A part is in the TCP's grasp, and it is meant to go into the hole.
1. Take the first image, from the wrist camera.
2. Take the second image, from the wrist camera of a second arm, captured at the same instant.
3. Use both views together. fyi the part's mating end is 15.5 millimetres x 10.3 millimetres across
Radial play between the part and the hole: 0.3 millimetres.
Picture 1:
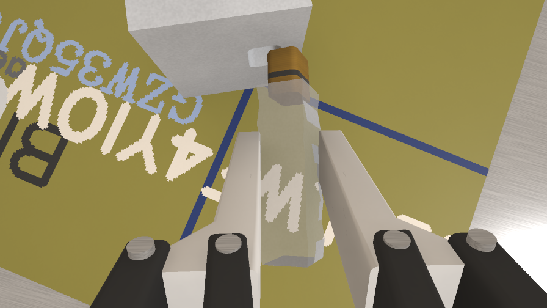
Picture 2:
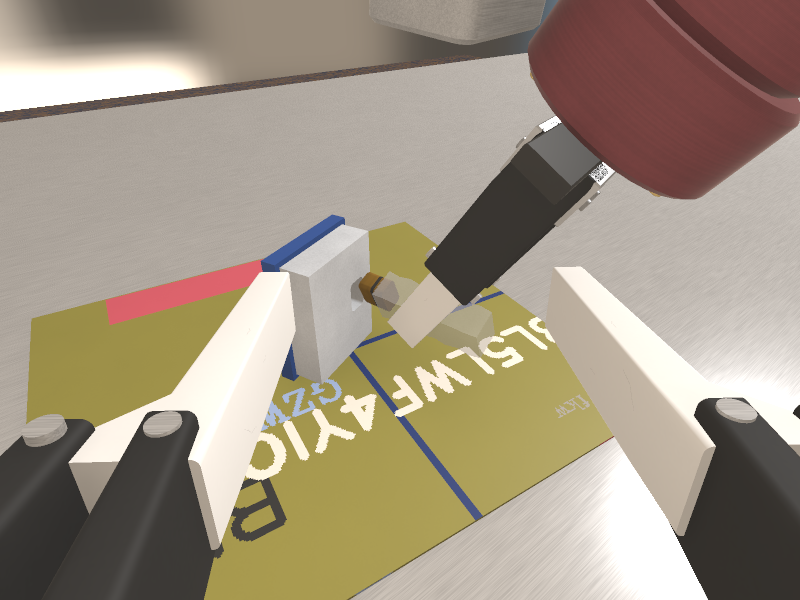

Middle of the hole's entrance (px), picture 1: [264, 56]
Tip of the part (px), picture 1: [288, 56]
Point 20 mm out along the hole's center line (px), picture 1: [273, 115]
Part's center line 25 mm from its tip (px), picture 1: [290, 130]
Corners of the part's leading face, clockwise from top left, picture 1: [266, 50], [295, 45], [308, 61], [282, 66]
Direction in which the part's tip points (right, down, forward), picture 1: [-0.02, -0.99, 0.12]
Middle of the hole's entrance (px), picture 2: [357, 294]
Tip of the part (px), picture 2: [367, 286]
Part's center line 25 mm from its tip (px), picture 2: [408, 303]
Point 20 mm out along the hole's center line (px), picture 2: [392, 305]
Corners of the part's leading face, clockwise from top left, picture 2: [368, 270], [376, 288], [366, 302], [357, 285]
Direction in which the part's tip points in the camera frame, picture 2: [-0.81, -0.34, 0.48]
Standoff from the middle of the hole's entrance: 1.0 mm
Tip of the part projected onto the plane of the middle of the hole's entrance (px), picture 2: [365, 286]
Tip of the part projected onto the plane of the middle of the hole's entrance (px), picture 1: [287, 53]
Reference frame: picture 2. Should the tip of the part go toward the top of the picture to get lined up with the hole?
No
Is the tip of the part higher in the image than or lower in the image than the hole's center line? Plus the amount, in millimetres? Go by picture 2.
5.0 mm higher
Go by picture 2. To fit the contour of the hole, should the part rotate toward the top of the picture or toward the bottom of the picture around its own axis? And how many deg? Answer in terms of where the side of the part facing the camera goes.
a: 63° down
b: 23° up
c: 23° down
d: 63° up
b
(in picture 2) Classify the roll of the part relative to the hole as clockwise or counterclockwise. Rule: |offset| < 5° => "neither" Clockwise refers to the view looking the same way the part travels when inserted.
Counterclockwise
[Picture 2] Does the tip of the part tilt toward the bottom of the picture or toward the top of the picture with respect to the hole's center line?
Up
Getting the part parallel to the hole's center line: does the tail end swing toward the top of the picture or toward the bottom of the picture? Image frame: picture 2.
Up
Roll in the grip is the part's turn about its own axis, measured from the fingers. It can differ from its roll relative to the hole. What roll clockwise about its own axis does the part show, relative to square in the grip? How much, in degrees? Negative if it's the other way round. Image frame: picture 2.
-23
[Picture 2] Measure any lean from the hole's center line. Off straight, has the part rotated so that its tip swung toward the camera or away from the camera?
Away from the camera
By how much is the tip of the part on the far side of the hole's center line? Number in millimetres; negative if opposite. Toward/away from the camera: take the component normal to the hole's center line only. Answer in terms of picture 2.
6.2
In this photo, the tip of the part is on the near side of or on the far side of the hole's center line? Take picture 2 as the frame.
Far side
